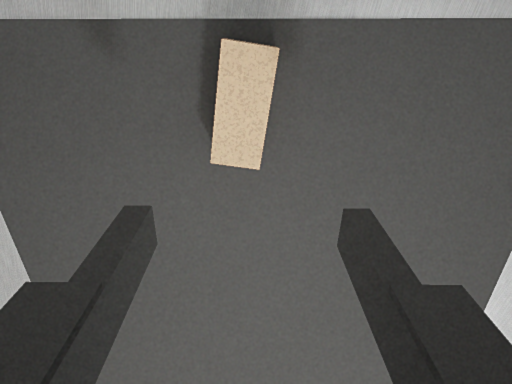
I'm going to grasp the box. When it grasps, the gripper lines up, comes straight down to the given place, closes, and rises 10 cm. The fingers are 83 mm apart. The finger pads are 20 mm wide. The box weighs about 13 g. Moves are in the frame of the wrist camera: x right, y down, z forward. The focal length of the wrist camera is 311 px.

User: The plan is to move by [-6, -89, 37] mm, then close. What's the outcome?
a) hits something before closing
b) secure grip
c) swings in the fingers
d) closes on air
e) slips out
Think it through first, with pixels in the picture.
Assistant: Open fingertips: [166, 60] and [312, 64]
Their height above the table: 8 mm
Way in: clear.
The fingers overlap it by 19 mm from their tips.
Width at the pads: 29 mm
Once gripped, the pads press on it head-on.
Weight: about 13 g
Center of mass: [242, 105], 25 mm horizontally from the middle of where it's gripped
The pads can hold that.
Answer: b

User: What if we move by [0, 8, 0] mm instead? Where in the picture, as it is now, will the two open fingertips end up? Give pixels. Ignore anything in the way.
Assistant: [155, 241] and [339, 243]

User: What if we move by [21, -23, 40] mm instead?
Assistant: [214, 176] and [356, 178]
